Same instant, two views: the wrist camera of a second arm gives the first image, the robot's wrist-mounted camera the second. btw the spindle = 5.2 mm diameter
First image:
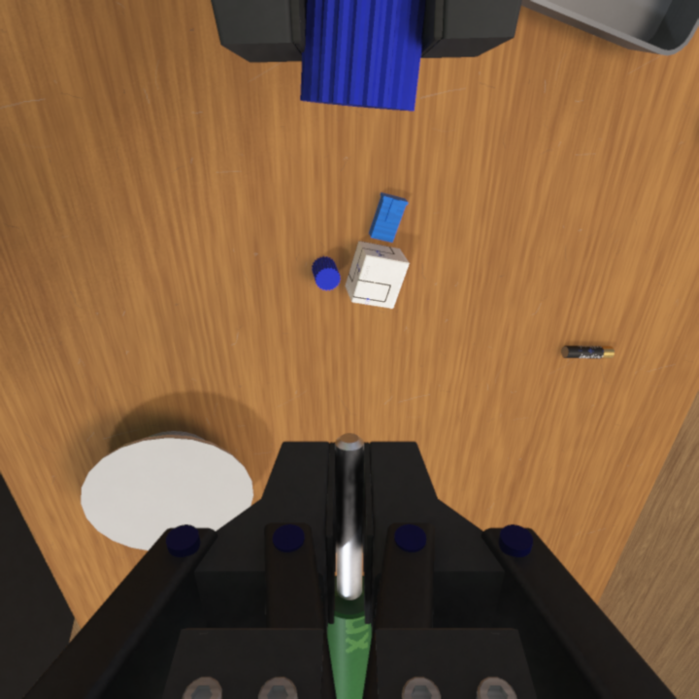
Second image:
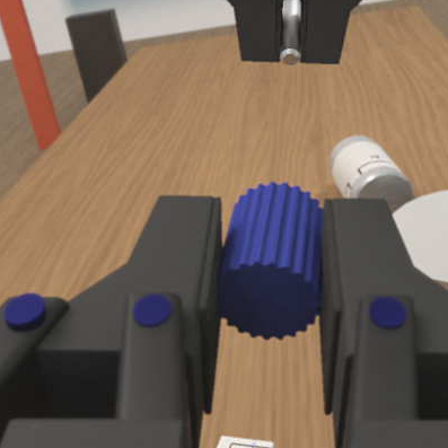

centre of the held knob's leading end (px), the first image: [357, 105]
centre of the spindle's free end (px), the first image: [349, 438]
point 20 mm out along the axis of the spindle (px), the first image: [349, 334]
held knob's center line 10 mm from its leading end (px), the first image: [363, 26]
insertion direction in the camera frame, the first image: [0.00, 0.92, 0.39]
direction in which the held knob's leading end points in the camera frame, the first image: [-0.08, 0.92, 0.39]
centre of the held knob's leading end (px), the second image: [279, 219]
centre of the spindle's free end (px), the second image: [290, 59]
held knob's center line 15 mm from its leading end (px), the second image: [268, 285]
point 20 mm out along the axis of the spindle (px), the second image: [289, 101]
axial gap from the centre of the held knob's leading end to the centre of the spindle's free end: 54.4 mm
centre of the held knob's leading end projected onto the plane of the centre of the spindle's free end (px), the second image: [285, 70]
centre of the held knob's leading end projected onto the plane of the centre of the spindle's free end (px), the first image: [355, 428]
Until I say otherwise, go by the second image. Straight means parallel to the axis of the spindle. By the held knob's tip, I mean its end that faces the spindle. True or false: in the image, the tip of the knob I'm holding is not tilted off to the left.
True
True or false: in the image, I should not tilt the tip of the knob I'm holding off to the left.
False
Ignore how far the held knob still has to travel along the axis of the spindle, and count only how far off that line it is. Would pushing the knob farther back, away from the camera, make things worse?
Yes
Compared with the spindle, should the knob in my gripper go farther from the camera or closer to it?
It should go closer to the camera.
